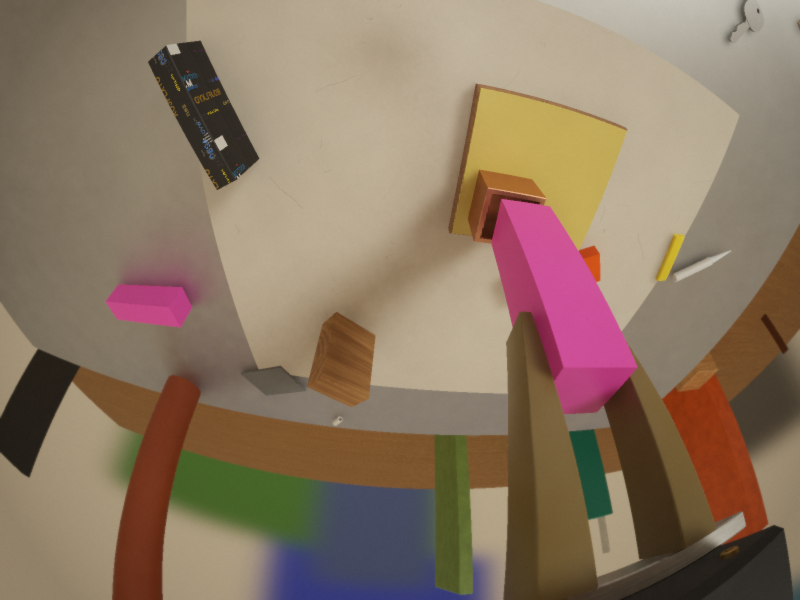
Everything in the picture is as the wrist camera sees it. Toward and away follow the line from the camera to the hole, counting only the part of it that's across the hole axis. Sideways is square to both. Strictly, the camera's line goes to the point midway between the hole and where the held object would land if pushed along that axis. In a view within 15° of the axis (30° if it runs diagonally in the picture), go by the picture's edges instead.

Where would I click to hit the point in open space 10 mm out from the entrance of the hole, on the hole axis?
[514, 230]
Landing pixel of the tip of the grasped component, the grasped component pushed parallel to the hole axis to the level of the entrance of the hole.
[516, 217]
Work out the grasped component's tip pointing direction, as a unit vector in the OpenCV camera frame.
[0.07, -0.67, 0.74]
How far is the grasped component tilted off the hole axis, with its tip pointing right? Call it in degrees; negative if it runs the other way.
1
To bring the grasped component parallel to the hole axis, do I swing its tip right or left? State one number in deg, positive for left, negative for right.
1
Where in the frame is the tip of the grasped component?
[520, 225]
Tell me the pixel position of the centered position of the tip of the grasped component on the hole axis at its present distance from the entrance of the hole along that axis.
[513, 227]
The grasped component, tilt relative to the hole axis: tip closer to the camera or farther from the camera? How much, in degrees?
2° farther
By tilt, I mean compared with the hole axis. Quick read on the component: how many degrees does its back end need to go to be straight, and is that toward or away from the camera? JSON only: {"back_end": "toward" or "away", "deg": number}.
{"back_end": "away", "deg": 2}
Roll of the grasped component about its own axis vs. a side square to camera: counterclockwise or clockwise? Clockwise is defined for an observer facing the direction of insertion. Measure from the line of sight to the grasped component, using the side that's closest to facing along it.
clockwise
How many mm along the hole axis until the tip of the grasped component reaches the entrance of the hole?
7.7 mm
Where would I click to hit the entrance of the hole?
[509, 220]
